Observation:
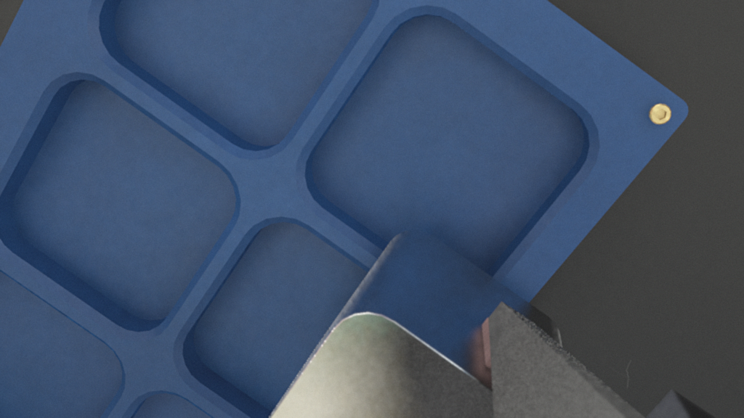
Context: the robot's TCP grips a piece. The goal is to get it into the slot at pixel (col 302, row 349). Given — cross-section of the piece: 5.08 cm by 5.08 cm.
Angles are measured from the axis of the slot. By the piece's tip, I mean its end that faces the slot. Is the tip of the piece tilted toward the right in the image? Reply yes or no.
yes
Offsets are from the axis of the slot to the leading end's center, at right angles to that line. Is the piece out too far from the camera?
No
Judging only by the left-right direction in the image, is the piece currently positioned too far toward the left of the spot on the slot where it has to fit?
No
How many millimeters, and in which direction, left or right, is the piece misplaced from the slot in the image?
33.2 mm, right
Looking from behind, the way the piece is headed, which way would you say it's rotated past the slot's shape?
Counterclockwise.
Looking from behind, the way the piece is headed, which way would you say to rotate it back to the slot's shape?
Clockwise.
